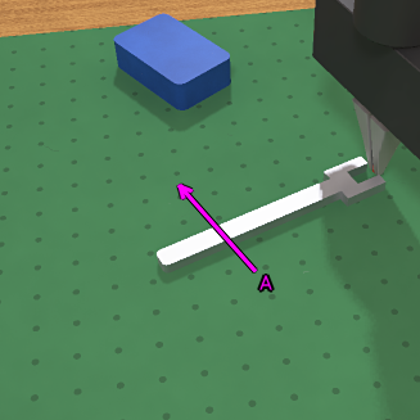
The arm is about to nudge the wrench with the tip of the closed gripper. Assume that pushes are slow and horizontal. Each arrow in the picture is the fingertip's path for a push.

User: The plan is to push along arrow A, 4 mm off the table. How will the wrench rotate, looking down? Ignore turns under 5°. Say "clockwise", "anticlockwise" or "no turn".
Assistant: clockwise
